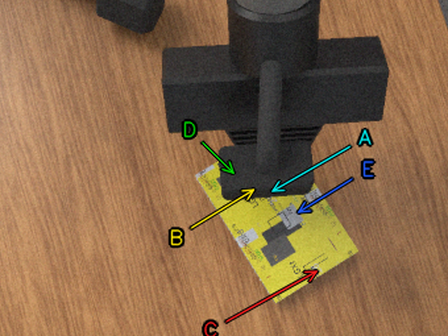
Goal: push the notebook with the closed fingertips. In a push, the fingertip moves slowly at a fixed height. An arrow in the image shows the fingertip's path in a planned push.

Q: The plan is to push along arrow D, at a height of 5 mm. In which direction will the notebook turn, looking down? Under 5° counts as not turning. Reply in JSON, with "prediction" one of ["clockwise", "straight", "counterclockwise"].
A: {"prediction": "straight"}
